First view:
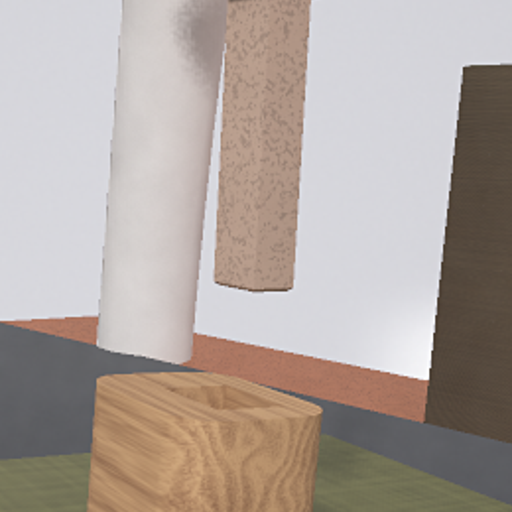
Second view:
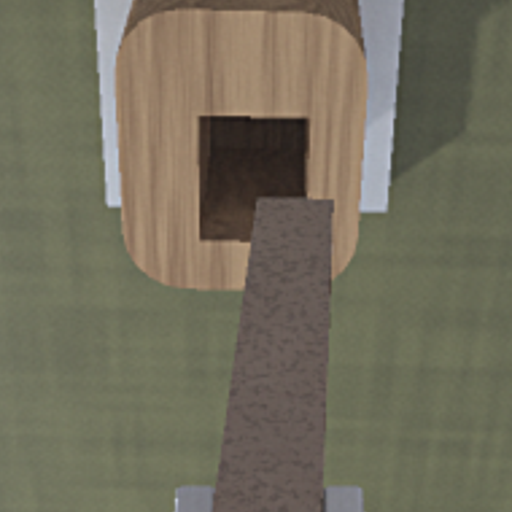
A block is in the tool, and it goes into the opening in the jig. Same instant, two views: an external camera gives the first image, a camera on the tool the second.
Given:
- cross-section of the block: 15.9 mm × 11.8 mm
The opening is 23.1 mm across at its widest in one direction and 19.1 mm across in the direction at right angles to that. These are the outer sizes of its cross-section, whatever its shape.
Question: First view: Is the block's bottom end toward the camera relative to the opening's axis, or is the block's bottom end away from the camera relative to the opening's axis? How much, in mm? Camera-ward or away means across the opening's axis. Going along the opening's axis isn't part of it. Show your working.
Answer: The first view: leading end at x=252, y=287, opening at x=222, y=396
The second view: leading end at x=295, y=243, opening at x=253, y=181
Let g be the gap along the axis, d the offset away from the first view's camera, and s the offset to the right in the first view
s ≈ 4.8 mm
In the first view it looks 26.8 mm out along the axis: 0.98 g + 0.2 d = 26.8
In the second view it looks 9.1 mm out along the axis: 0.41 g - 0.75 d + 0.52 s = 9.1
Solving: g = 26.2 mm, d = 5.5 mm
Answer: away, 5.5 mm
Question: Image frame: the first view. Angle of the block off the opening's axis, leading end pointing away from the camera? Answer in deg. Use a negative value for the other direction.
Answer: 2
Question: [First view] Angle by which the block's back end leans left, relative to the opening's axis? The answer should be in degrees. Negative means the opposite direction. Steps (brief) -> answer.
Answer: Leading end at x=252, y=287
50 mm back along its center line: x=264, y=76
If it were straight, that would be at x=271, y=77
The difference has a component of 7.3 px left
At about 4.29 px/mm, that's 7.3 / 4.29 = 1.7 mm
Its back end leans asin(1.7 / 50) = 2° that way, so its leading end points right
Answer: 2
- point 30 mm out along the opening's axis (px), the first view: x=233, y=272
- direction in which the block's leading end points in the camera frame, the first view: [-0.04, 0.99, 0.13]
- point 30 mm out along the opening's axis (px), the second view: x=249, y=261
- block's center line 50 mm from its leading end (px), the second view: x=279, y=419
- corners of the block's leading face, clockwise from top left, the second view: x=262, y=200, x=328, y=201, x=326, y=284, x=263, y=282
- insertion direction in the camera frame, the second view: [0.01, -0.63, 0.78]
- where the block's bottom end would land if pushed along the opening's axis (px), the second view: x=294, y=174
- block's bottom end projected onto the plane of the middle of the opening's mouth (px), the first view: x=243, y=394
